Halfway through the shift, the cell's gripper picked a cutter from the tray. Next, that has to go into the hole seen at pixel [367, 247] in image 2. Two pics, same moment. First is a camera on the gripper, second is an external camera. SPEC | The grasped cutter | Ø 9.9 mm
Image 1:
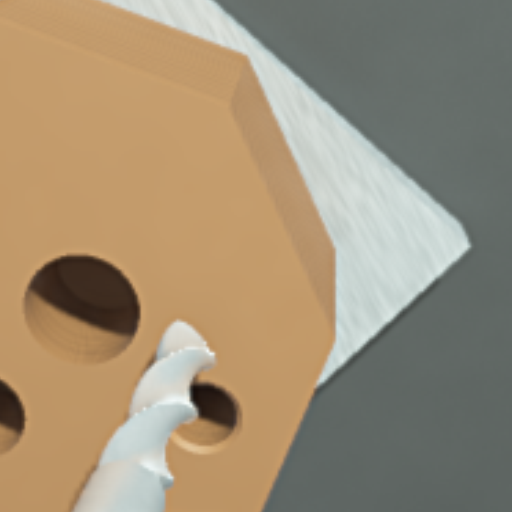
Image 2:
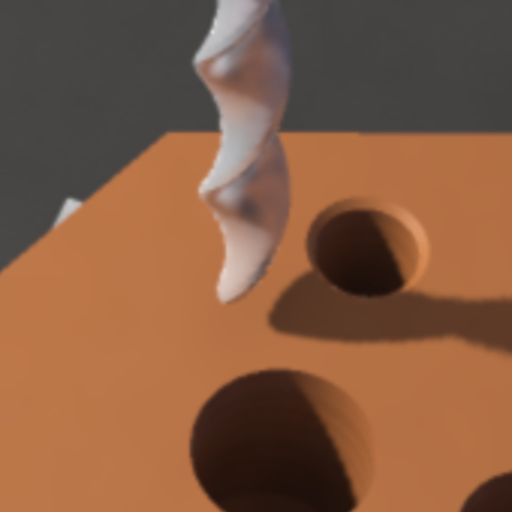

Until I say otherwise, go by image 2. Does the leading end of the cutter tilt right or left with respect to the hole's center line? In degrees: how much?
Right, 4 deg
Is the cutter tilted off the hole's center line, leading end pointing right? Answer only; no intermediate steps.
Yes
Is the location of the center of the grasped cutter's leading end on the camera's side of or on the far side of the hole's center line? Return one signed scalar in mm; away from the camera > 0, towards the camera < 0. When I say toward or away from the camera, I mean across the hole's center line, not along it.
-9.2
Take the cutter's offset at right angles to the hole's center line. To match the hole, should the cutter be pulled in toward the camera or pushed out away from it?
Pushed out
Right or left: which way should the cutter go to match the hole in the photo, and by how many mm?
Right, 13.1 mm
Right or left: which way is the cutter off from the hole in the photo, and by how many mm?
Left, 13.1 mm
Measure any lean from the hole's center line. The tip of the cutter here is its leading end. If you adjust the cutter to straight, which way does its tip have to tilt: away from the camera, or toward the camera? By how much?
Toward the camera, 4 degrees
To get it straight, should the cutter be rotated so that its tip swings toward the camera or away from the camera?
Toward the camera
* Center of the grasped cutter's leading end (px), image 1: (191, 345)
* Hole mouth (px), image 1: (202, 417)
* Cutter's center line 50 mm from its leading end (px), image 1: (142, 458)
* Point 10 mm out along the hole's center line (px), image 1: (196, 443)
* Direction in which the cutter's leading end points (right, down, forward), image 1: [0.17, -0.22, 0.96]
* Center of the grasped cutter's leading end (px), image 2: (245, 269)
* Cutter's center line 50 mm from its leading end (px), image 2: (241, 15)
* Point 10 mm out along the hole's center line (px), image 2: (376, 198)
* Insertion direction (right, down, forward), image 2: [-0.03, 0.59, 0.80]
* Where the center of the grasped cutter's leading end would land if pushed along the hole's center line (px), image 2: (242, 297)
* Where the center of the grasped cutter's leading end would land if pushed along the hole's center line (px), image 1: (194, 332)
